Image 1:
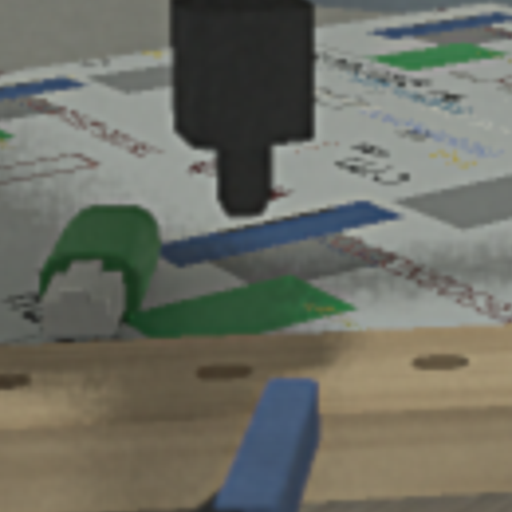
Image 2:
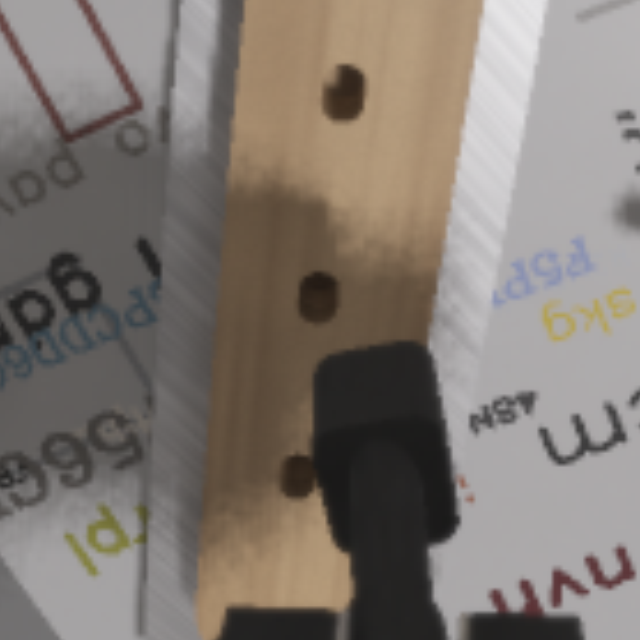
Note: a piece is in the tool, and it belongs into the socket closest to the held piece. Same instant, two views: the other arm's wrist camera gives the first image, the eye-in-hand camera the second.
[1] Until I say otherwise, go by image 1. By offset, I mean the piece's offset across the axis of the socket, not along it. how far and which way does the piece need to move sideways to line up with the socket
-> 3.9 mm left

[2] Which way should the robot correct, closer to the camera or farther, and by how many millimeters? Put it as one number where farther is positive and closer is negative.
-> +8.4 mm

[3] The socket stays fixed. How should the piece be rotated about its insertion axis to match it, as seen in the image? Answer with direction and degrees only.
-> clockwise 18 degrees

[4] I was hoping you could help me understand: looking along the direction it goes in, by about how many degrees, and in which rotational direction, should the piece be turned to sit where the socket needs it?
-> 18° clockwise

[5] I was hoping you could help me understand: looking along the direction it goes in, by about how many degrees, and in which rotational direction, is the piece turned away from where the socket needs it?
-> 18° counterclockwise
